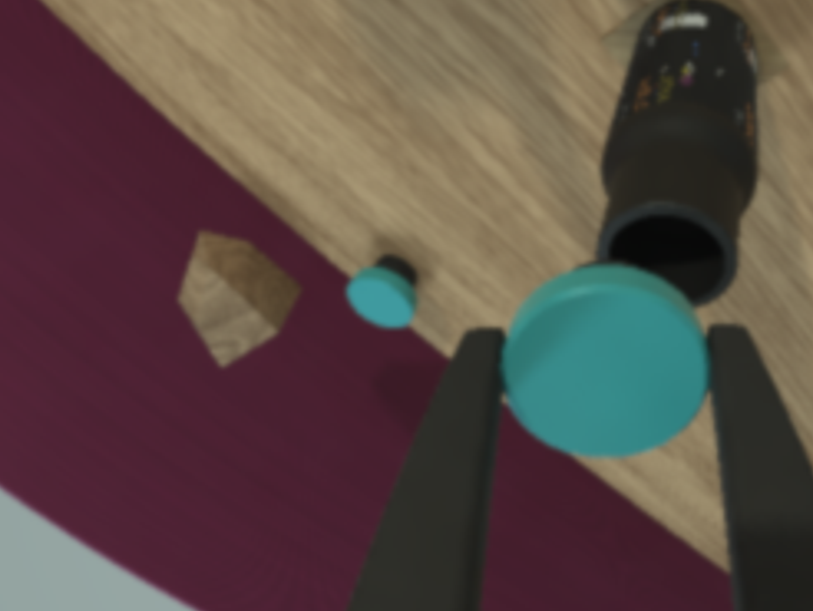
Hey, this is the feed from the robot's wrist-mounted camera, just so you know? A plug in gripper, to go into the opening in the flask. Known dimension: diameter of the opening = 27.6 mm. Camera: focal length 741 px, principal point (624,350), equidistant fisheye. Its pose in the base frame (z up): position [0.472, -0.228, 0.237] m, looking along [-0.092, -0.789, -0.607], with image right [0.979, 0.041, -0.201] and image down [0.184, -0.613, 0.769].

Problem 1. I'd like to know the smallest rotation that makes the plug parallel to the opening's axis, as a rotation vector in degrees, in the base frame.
[16, -8, -1]
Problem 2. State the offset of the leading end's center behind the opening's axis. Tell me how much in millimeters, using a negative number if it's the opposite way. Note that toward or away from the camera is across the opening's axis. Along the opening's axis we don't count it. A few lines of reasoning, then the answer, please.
Leading end at (606,313), opening at (666,261)
Gap along the axis ≈ 24.3 mm
Pushed straight in, it lands at (622,238)
Its miss has a component of 15.1 px toward the viewer
Scale that way ≈ 3.31 px/mm
Offset = 15.1 / 3.31 = 4.6 mm
=> -4.6
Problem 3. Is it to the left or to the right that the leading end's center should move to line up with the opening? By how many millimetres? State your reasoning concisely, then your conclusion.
Leading end at (606,313), opening at (666,261)
Gap along the axis ≈ 24.3 mm
Pushed straight in, it lands at (622,238)
Its miss has a component of 46.9 px to the left
Scale that way ≈ 4.38 px/mm
Offset = 46.9 / 4.38 = 10.7 mm
=> 10.7 mm right
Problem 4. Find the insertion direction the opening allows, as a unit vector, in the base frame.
[-0.06, -0.06, -1.00]
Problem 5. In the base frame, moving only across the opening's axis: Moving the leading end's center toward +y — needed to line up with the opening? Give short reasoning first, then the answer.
Move to the right ≈ 10.7 mm, along [1.00, -0.07, -0.06]
Move away from the viewer ≈ 4.6 mm, along [-0.06, -1.00, 0.07]
y: 10.7 × -0.07 + 4.6 × -1.0 = -5.3 mm
=> No
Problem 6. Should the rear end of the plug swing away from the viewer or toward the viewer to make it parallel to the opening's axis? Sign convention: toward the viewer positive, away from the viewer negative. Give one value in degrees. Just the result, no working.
-17
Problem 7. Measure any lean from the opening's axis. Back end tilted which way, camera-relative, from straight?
Toward the camera.
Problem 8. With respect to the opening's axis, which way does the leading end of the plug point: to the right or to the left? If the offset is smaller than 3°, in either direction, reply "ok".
Left
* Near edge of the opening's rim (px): (676,215)
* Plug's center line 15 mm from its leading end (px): (606,353)
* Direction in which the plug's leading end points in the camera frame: [-0.01, -0.53, 0.85]
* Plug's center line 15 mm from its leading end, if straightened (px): (594,369)
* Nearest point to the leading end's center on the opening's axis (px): (655,338)
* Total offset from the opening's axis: 11.6 mm
